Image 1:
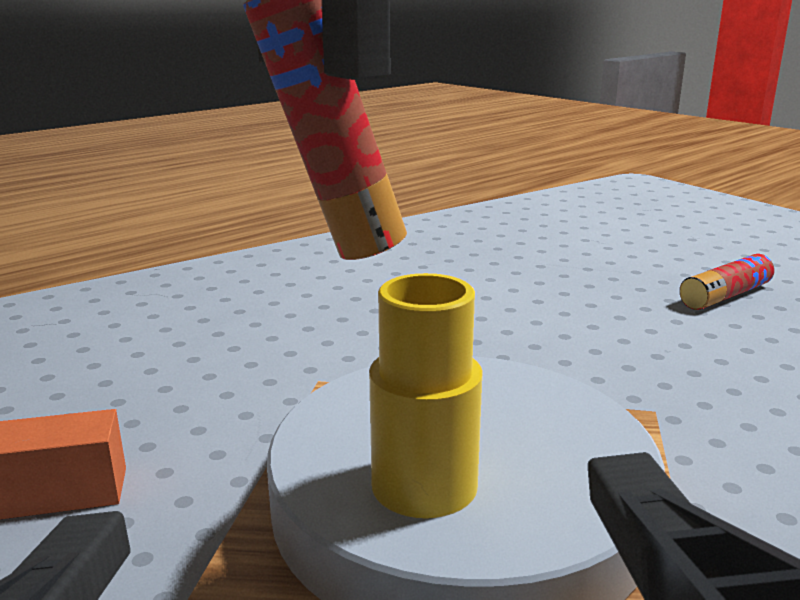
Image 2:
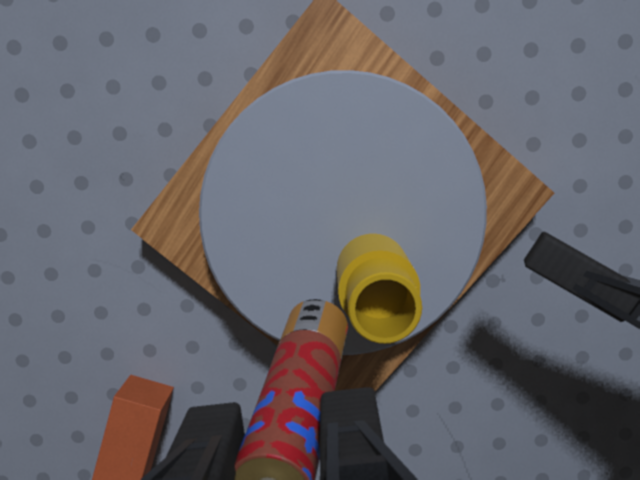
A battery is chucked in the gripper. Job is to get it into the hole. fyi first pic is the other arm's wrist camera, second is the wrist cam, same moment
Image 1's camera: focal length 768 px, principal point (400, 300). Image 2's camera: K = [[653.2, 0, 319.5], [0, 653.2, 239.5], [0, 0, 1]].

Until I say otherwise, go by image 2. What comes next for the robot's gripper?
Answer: Swing the battery's back end 11 degrees to the right and 15 degrees nearer to the camera, pivoting on its tip. Move the battery 1.65 cm to the right. Then push it straight in.
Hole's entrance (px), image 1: (426, 289)
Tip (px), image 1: (373, 245)
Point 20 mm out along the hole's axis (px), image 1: (427, 184)
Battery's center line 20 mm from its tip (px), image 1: (339, 150)
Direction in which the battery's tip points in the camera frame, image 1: [0.32, 0.88, 0.37]
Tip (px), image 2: (318, 324)
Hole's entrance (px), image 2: (385, 308)
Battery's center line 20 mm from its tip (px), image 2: (302, 376)
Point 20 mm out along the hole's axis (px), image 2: (394, 335)
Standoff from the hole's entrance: 0.43 cm
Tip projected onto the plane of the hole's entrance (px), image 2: (318, 318)
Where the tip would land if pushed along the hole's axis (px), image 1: (374, 265)
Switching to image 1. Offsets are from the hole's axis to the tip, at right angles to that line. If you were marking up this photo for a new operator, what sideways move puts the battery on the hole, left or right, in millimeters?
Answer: Right, 10.1 mm
